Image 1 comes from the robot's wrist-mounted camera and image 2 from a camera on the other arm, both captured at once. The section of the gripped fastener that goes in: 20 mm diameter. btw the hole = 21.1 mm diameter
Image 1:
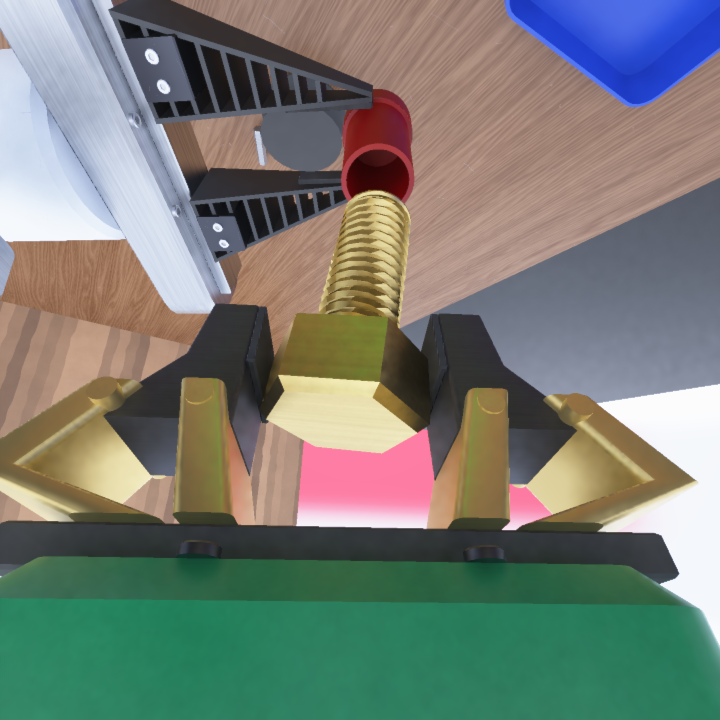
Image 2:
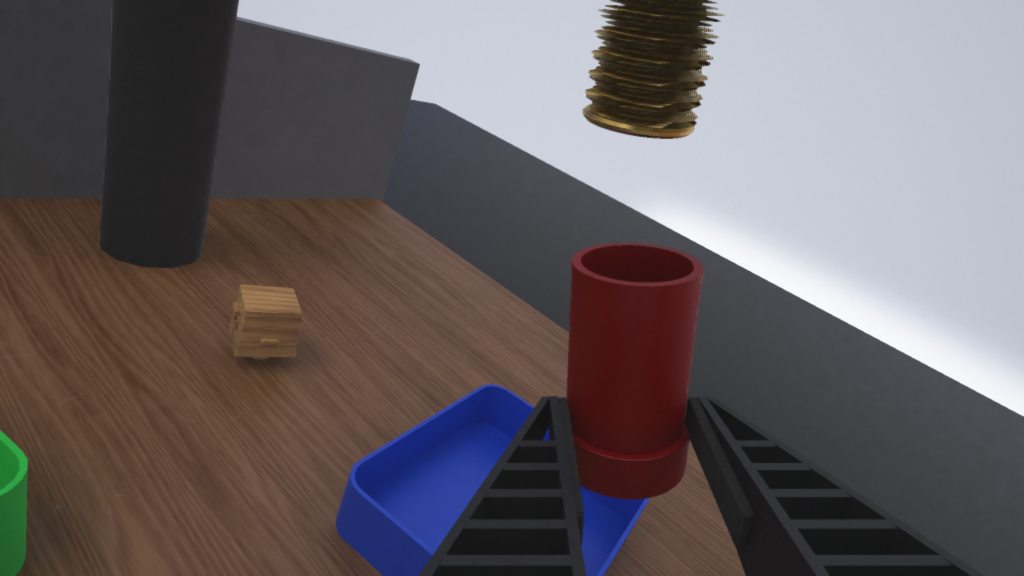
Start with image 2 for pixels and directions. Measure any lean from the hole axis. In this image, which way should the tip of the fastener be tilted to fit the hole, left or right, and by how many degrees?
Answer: Right, 8 degrees
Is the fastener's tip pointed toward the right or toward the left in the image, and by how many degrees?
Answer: Toward the left, 8°
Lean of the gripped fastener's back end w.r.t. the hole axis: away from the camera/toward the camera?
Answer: toward
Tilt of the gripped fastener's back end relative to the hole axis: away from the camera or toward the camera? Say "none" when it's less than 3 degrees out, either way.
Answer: toward
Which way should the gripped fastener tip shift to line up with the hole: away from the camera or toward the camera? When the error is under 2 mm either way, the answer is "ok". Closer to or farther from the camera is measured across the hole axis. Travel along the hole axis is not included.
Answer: ok
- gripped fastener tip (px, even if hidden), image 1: [377, 218]
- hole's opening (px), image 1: [377, 182]
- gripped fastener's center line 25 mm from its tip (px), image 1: [365, 282]
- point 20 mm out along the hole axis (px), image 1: [377, 214]
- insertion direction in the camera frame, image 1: [0.02, -0.77, 0.63]
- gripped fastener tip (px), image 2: [637, 123]
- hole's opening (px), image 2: [636, 262]
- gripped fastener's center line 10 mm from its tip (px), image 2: [649, 63]
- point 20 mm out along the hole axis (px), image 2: [645, 155]
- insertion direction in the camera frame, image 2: [0.00, 0.93, 0.38]
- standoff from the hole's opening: 25.5 mm
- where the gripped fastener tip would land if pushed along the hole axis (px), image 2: [626, 262]
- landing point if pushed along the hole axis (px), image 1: [377, 176]
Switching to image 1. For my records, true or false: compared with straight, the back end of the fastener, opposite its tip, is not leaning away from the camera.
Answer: False
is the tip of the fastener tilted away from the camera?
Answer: no
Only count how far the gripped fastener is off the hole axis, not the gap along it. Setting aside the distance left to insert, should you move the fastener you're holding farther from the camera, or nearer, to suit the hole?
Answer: Farther
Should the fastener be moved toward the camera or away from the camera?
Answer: away from the camera
